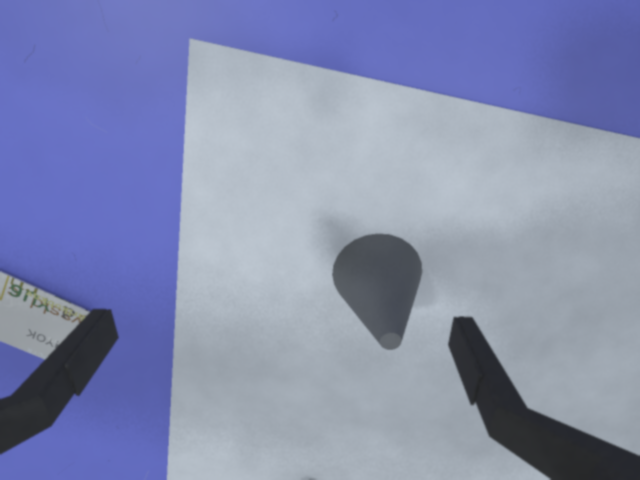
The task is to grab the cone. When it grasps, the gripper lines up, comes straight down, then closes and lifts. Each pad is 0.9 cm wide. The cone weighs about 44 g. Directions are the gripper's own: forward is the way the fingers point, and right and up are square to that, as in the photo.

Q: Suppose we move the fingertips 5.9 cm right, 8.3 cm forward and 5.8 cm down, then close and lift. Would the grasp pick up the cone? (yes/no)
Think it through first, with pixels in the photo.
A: Open fingertips: [336, 311] and [507, 315]
Their height above the table: 3.7 cm
Way in: clear.
The fingers overlap it by 2.0 cm from their tips.
Width at the pads: 2.4 cm
Once gripped, the pads press on it about 20° from head-on.
Weight: about 44 g
Center of mass: [380, 290], 0.0 cm horizontally from the middle of where it's gripped
The pads can hold that.
Answer: yes

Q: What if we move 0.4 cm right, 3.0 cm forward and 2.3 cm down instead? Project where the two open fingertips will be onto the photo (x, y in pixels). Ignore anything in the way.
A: [180, 320] and [426, 325]

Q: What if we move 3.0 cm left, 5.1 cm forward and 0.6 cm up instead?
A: [95, 215] and [331, 220]

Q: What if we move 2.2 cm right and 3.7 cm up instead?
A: [182, 186] and [584, 194]

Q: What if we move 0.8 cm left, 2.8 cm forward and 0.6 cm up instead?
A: [127, 248] and [403, 254]
